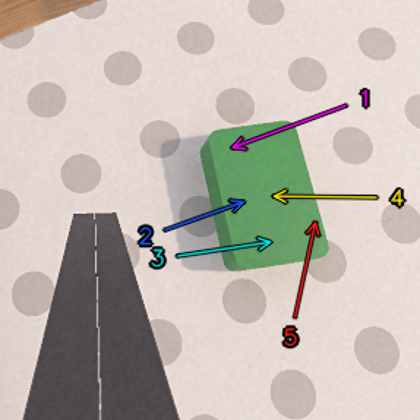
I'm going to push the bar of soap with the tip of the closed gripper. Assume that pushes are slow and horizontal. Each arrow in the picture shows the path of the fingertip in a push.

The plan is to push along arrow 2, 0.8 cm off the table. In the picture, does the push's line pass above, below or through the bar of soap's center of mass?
Through it

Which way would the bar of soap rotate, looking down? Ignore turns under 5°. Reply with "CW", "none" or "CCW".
none
